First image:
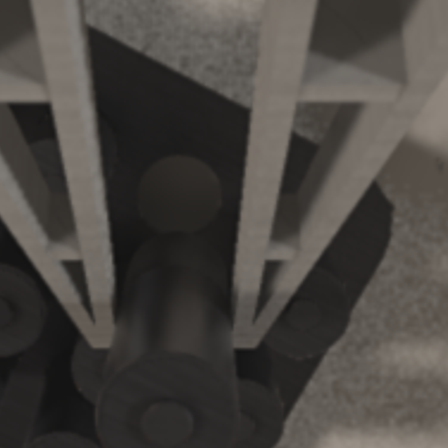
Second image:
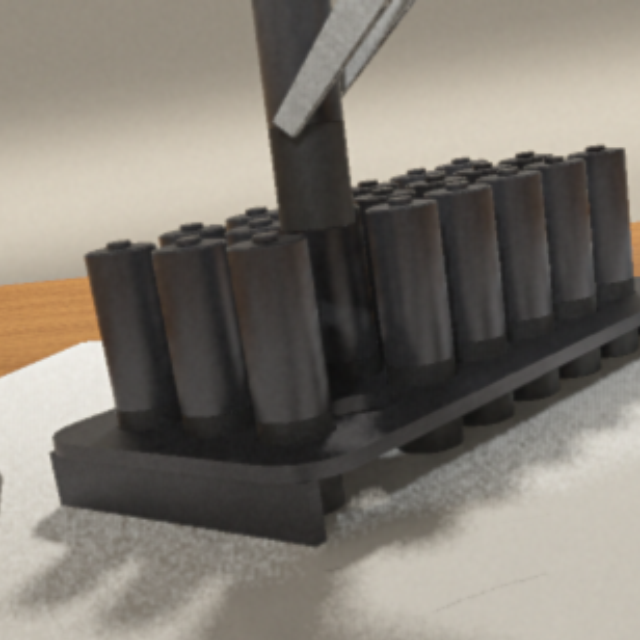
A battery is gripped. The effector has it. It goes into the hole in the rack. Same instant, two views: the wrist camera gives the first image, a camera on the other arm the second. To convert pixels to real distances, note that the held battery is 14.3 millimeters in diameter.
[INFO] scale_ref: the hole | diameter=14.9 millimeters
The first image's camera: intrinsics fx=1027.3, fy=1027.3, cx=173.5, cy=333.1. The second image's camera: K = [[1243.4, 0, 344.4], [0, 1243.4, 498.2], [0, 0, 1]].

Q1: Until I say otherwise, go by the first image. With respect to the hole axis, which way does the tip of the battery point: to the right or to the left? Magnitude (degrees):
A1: 1° right
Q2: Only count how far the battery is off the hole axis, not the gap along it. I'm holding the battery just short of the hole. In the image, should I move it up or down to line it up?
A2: up
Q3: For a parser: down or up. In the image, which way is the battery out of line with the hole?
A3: down
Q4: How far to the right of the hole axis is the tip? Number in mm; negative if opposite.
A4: -0.5
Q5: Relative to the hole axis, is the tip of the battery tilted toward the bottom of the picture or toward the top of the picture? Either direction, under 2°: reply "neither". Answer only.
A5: neither
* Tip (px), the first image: [177, 279]
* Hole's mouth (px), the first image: [179, 198]
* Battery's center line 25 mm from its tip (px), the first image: [173, 336]
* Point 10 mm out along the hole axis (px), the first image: [179, 211]
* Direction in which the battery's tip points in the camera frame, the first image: [0.02, -0.33, 0.94]
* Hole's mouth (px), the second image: [363, 403]
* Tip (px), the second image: [318, 227]
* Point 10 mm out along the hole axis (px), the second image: [356, 353]
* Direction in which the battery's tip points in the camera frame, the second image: [0.11, 0.95, 0.30]
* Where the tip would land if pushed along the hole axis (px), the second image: [344, 404]
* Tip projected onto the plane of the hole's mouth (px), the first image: [176, 220]
